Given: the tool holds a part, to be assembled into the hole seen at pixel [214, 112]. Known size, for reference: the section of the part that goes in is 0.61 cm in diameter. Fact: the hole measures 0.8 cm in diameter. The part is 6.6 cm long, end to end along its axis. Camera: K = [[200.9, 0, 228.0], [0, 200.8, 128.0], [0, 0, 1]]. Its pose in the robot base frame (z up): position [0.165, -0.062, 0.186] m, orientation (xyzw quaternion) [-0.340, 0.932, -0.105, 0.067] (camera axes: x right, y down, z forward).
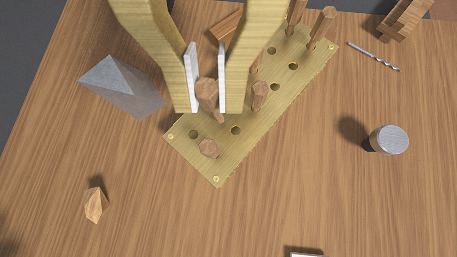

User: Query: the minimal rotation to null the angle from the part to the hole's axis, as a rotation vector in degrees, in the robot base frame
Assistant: [4, 3, 0]

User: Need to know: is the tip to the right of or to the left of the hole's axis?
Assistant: Right

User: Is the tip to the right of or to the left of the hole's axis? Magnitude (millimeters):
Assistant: Right, 2.5 mm

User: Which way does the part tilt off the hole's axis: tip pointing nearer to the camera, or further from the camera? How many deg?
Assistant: Further, 4.1 degrees

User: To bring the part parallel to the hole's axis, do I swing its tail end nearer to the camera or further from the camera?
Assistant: Further

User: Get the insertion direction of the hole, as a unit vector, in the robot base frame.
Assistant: [0.00, 0.00, -1.00]

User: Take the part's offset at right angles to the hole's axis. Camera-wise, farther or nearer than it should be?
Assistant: Nearer

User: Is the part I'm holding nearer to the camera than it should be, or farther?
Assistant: It's nearer than it should be.

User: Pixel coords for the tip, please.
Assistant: (220, 119)

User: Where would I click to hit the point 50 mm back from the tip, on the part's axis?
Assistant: (210, 99)

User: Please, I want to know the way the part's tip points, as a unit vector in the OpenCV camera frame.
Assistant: [0.06, 0.17, 0.98]

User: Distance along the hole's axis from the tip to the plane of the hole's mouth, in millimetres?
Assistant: 10.6 mm

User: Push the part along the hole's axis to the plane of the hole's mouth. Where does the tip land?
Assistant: (221, 123)

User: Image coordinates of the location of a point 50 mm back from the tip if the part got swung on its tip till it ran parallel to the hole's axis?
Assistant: (211, 91)

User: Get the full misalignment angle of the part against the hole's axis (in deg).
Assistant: 4.4 degrees
